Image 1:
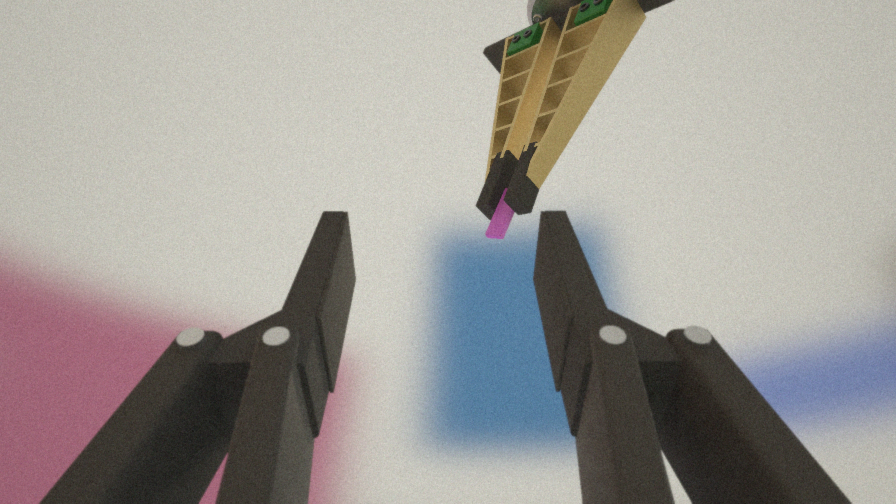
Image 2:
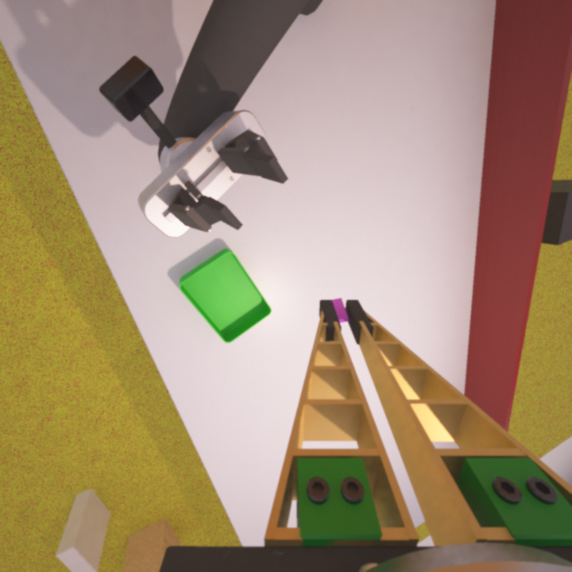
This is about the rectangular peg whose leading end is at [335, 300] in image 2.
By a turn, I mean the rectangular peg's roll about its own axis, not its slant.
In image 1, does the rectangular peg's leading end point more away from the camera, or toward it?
Toward

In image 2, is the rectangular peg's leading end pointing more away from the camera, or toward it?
Away

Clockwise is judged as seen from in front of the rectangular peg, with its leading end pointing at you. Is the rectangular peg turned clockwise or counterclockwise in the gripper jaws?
Clockwise

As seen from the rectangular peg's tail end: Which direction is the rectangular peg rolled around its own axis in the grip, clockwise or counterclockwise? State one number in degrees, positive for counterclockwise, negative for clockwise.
13

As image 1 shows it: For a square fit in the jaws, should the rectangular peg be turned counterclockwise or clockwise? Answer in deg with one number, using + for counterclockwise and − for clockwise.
13
